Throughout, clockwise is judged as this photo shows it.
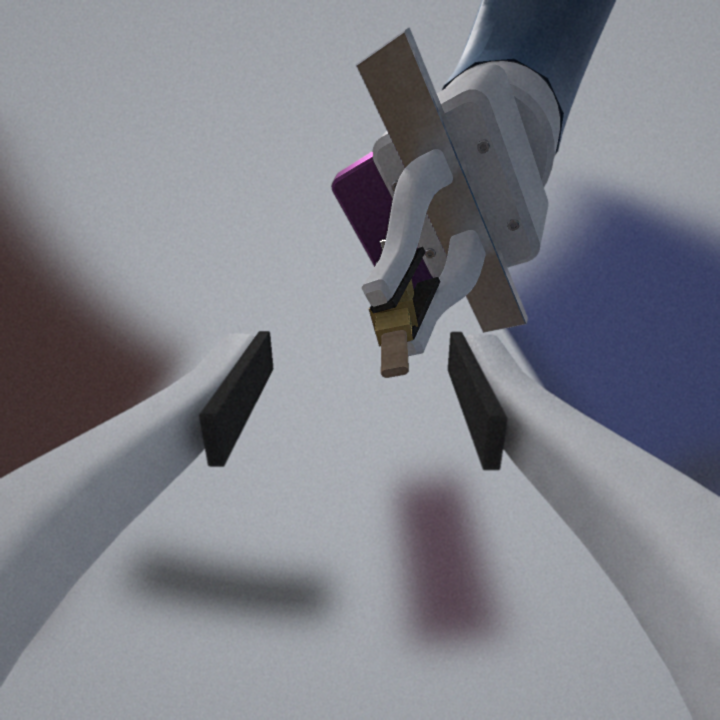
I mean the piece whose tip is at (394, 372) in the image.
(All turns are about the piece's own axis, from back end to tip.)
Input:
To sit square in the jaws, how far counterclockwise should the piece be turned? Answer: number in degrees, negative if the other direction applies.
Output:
15
